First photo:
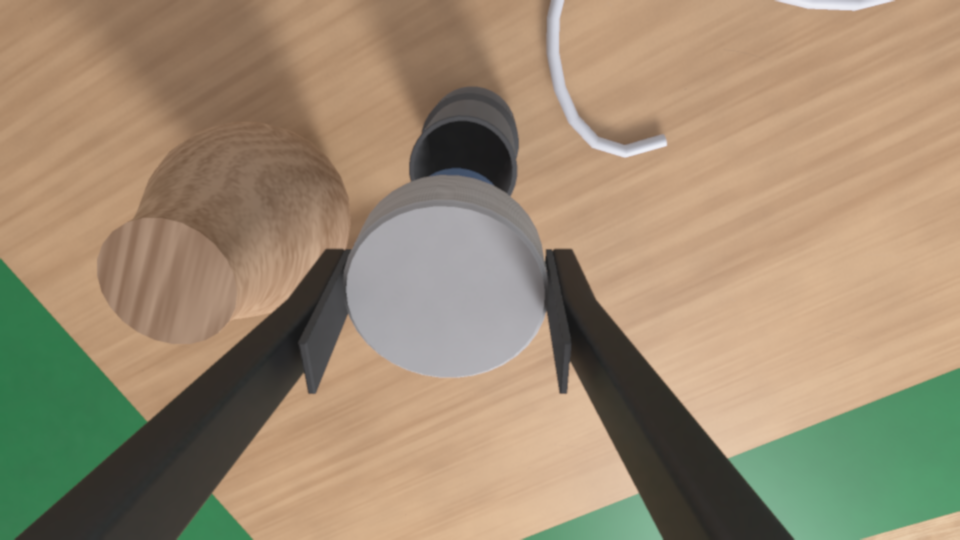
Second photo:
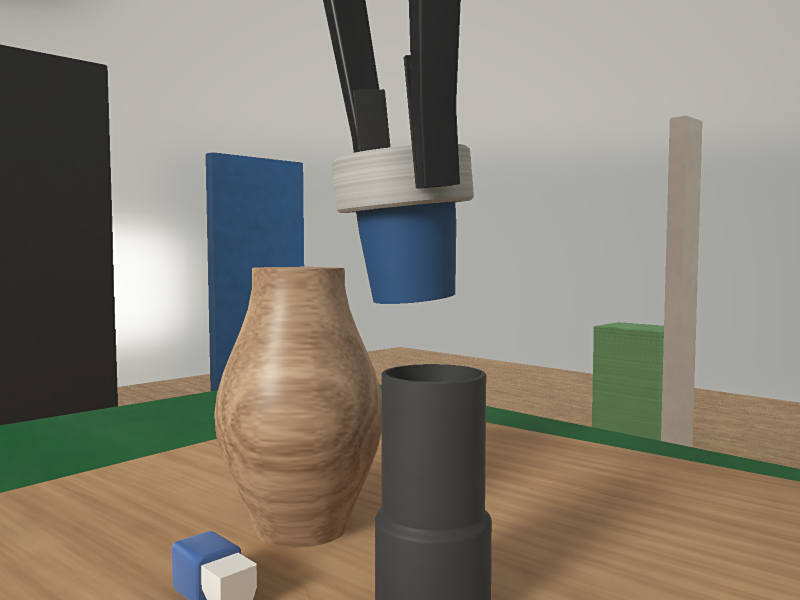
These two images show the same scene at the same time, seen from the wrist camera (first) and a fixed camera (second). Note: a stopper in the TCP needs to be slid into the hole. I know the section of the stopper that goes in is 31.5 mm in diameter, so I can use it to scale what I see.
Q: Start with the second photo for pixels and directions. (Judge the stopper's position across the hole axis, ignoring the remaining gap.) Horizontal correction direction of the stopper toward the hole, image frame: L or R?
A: R

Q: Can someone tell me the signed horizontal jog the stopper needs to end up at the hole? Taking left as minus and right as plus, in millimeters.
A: +6 mm

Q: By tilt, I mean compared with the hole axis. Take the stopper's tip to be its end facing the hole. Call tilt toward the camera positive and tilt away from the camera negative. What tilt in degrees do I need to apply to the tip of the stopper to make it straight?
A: +3°

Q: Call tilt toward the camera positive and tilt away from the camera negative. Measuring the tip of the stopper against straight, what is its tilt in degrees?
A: -3°

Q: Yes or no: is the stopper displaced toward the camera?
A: Yes

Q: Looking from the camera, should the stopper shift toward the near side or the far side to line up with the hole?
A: Far side

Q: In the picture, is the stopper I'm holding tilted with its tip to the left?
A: No

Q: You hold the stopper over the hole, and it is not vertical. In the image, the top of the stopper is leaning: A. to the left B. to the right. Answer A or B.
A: A

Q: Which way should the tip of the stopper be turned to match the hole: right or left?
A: Left
